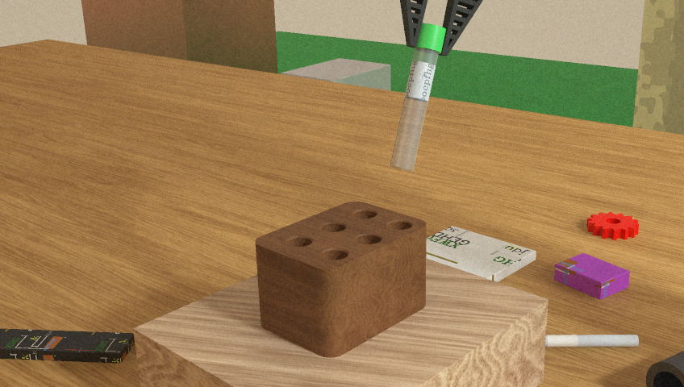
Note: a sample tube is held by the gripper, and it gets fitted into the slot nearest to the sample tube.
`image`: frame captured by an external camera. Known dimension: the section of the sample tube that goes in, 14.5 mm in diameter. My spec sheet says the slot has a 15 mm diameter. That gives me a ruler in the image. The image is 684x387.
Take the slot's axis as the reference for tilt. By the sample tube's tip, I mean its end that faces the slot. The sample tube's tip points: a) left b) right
a
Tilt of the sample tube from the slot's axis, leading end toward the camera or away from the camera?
toward
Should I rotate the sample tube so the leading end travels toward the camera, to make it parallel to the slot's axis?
no
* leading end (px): (401, 169)
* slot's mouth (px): (399, 224)
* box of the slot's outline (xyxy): [387, 220, 411, 229]
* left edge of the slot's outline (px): (387, 224)
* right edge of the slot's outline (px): (411, 224)
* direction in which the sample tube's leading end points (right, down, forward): [-0.21, 0.98, 0.03]
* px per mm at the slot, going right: 1.6
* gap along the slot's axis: 36 mm
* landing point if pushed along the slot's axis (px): (401, 224)
